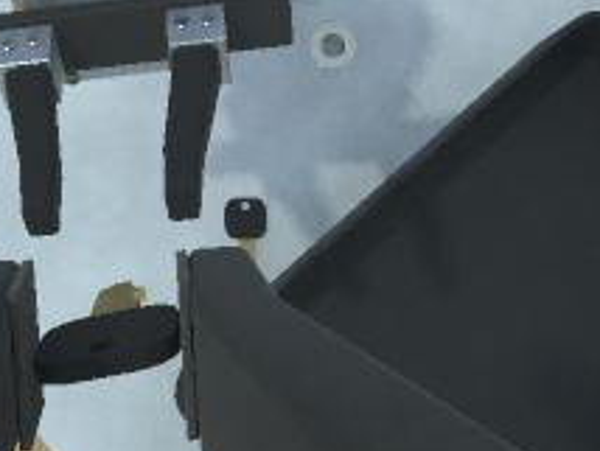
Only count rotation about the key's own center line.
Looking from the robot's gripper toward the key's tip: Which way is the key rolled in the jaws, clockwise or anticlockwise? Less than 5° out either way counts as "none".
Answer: Anticlockwise
